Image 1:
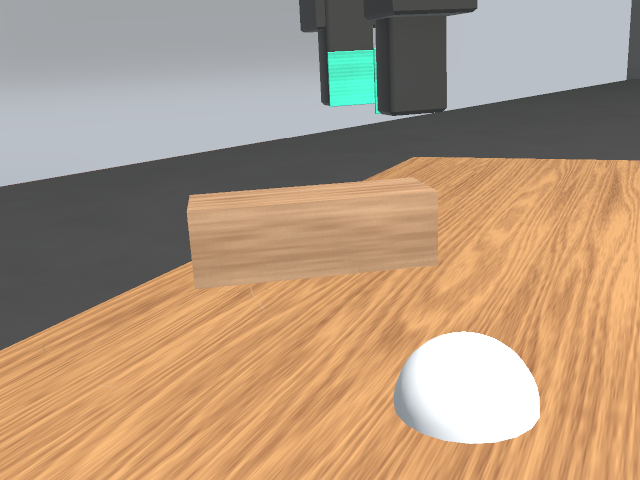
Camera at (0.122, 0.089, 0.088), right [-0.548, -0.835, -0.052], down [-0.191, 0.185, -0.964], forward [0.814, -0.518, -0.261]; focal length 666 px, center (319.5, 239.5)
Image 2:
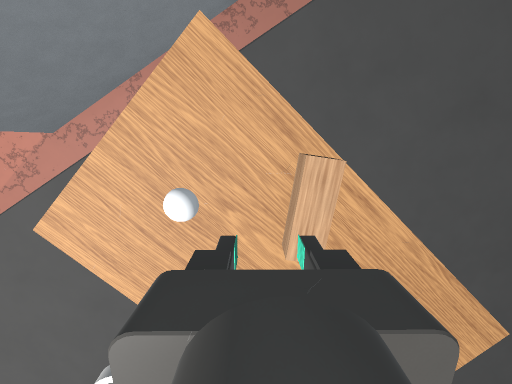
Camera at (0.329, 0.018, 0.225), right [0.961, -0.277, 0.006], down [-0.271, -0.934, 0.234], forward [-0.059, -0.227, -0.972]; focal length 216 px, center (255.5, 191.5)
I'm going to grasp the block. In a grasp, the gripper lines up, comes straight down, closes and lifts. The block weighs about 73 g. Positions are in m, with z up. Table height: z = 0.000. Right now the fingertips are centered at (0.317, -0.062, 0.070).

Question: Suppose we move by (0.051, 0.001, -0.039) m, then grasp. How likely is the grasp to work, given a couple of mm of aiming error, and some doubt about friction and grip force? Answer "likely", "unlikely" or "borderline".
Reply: borderline

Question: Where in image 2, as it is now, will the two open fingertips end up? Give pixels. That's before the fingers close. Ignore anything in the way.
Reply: (292, 212) and (341, 212)

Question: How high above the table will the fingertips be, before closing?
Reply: 0.032 m

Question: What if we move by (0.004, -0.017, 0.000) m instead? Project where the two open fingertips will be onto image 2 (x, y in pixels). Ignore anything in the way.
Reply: (249, 263) and (307, 263)

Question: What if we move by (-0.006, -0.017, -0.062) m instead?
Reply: (241, 234) and (284, 234)
